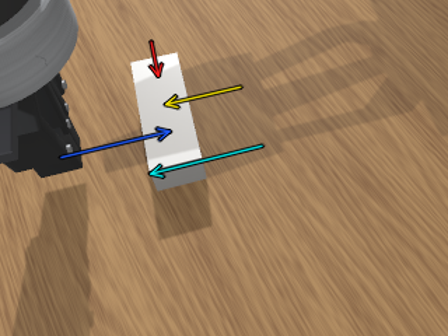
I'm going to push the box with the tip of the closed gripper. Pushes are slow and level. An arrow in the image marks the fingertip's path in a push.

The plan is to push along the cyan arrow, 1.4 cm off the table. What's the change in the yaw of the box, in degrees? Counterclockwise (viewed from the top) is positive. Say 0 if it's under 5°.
-43
